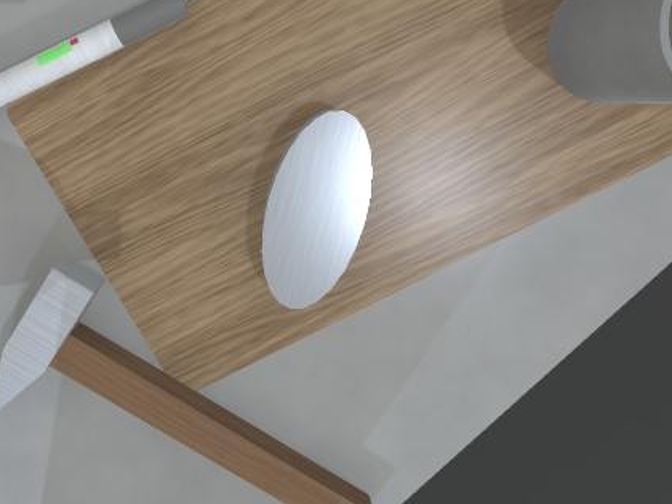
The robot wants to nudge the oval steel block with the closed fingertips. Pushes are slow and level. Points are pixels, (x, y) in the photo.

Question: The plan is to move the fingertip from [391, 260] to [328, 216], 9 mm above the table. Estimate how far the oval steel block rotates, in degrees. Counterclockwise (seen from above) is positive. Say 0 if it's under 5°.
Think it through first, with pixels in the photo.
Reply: In the photo, it goes mostly left.
The center of mass is at [314, 208].
The push's line passes through the center of mass.
Pushing left, through the center of mass, slides it with almost no turn.
Answer: 0
